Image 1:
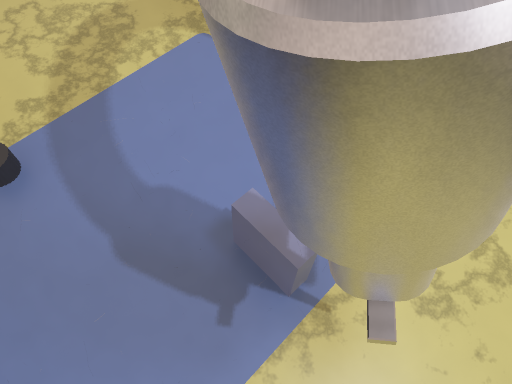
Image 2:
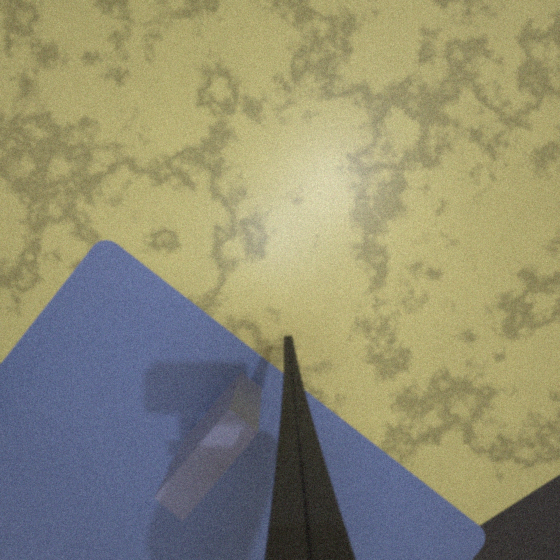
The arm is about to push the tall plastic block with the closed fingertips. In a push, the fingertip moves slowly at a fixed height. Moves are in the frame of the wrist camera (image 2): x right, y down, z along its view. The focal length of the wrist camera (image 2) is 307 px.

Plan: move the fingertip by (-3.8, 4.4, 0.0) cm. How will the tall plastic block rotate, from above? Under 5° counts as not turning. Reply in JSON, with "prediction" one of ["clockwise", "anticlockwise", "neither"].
{"prediction": "anticlockwise"}

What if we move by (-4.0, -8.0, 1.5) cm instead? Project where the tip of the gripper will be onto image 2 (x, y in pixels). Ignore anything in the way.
(222, 204)

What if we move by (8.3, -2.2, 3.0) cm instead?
(409, 296)

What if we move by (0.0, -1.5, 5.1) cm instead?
(286, 304)

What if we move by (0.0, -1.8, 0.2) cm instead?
(287, 306)
